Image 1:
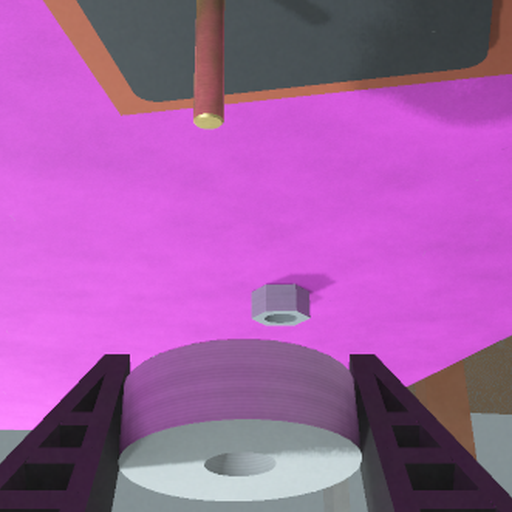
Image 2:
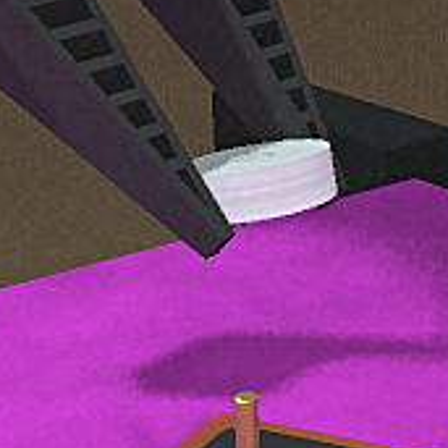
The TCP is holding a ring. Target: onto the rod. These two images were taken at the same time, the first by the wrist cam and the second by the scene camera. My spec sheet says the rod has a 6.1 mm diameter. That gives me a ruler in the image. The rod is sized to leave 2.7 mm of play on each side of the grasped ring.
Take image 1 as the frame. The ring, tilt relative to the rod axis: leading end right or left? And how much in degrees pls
Left, 1 degree

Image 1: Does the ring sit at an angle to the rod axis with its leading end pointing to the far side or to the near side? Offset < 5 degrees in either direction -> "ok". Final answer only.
Far side

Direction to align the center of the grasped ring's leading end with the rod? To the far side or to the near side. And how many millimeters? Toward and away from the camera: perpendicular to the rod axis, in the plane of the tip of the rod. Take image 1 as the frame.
Near side, 2.0 mm

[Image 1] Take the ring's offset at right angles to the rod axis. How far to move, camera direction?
2.0 mm toward the camera.
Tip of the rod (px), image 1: (208, 123)
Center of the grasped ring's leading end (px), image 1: (239, 388)
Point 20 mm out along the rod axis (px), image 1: (206, 218)
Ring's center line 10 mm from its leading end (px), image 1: (240, 450)
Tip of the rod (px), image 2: (245, 396)
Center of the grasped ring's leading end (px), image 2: (260, 205)
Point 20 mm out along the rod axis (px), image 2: (242, 322)
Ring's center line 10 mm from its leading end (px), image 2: (253, 165)
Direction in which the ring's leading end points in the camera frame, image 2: [0.16, 0.97, 0.20]
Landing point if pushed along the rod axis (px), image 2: (267, 390)
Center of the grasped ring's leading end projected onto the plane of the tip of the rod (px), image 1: (238, 127)

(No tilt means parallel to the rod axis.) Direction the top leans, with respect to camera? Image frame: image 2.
Away from the camera.

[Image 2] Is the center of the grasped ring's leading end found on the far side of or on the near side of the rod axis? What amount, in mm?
Far side, 3.0 mm

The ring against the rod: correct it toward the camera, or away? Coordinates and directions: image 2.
toward the camera
